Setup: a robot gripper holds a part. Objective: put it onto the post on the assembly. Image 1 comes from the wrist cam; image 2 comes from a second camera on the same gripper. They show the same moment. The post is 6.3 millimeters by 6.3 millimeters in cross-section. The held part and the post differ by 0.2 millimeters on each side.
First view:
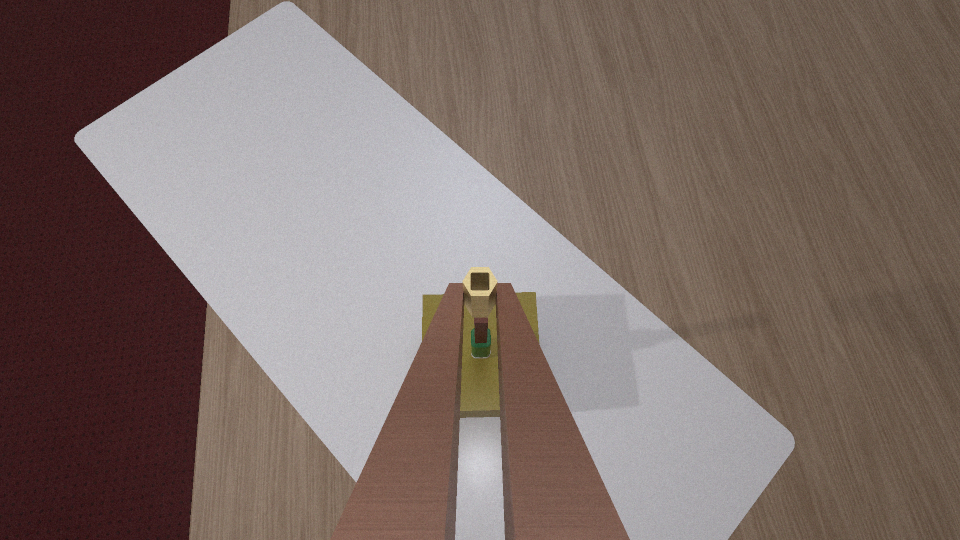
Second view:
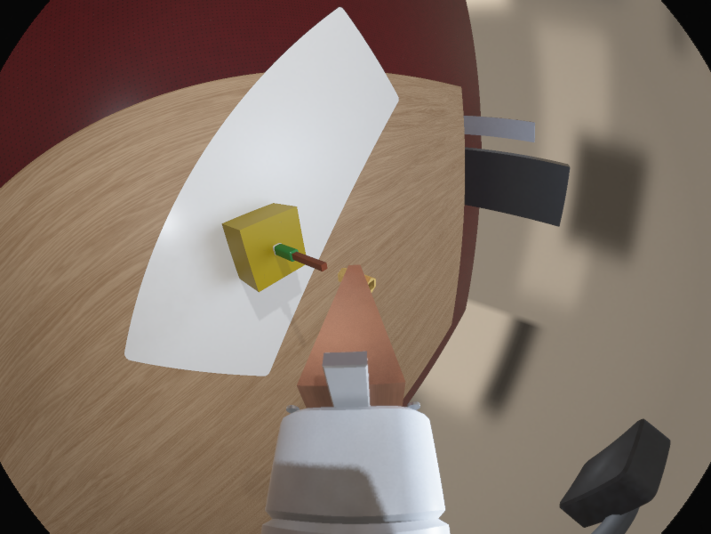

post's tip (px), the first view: (480, 316)
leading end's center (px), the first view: (480, 304)
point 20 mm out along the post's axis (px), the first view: (481, 303)
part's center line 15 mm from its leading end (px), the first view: (480, 293)
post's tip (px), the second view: (324, 267)
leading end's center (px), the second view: (342, 274)
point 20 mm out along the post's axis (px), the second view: (341, 273)
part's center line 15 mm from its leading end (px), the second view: (357, 280)
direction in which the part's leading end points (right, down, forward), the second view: [-0.77, -0.26, 0.58]
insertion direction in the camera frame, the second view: [-0.77, -0.26, 0.58]
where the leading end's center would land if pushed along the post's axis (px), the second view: (323, 267)
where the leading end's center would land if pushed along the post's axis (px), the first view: (480, 318)

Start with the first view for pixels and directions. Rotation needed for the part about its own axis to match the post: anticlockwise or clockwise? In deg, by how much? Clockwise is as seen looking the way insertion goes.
anticlockwise, 2°

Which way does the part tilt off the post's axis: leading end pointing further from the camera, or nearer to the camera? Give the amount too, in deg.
0°

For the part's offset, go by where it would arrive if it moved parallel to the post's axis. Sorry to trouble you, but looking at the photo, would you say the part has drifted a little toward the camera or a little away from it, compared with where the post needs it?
toward

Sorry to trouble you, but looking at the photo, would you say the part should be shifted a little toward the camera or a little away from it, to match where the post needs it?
away
